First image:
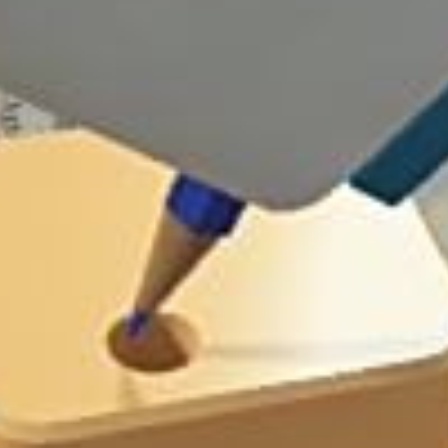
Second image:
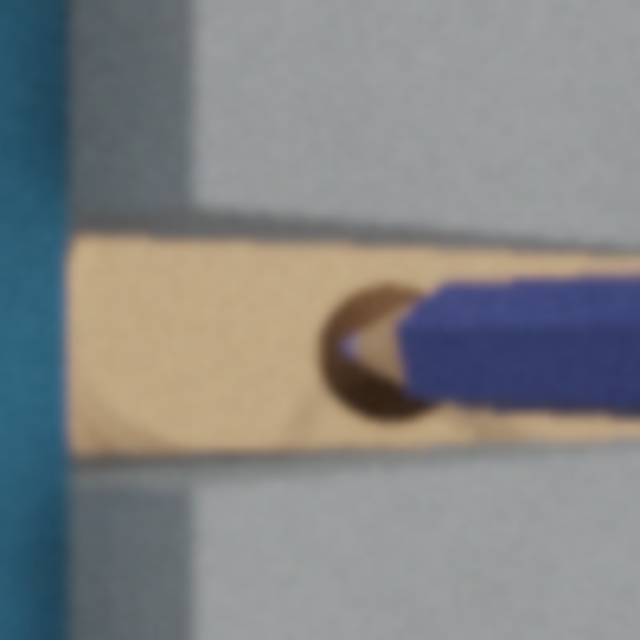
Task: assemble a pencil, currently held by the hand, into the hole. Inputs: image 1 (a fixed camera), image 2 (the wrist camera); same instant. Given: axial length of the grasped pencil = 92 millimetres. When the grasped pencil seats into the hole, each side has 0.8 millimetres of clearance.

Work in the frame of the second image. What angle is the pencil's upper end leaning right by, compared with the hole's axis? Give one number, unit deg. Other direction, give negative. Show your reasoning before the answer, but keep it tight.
Bottom at (347, 346)
30 mm back along its center line: (544, 347)
If it were straight, that would be at (375, 208)
The difference has a component of 179.0 px right
At about 19.37 px/mm, that's 179.0 / 19.37 = 9.2 mm
Its upper end leans asin(9.2 / 30) = 18° that way, so its bottom points left
So: 18

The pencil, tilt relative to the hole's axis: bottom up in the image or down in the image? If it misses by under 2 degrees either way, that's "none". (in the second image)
up
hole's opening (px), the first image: (153, 341)
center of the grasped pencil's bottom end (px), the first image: (129, 334)
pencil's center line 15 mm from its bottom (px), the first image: (190, 227)
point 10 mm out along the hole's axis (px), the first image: (155, 262)
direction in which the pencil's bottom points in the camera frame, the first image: [-0.40, 0.60, 0.69]
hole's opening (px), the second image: (391, 353)
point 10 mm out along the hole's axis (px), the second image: (402, 314)
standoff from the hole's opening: 2.2 mm
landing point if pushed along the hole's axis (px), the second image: (346, 354)
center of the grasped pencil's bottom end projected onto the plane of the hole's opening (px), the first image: (129, 351)
